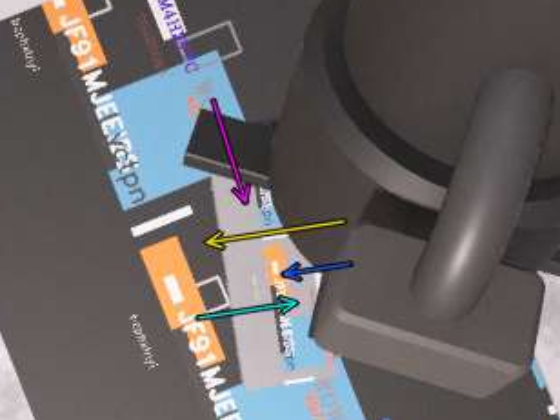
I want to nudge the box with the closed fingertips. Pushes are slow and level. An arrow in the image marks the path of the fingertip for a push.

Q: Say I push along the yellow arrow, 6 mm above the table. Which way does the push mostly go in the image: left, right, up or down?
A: left

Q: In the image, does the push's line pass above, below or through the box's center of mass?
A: Above it

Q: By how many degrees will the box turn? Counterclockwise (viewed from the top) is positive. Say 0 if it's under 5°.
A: 51
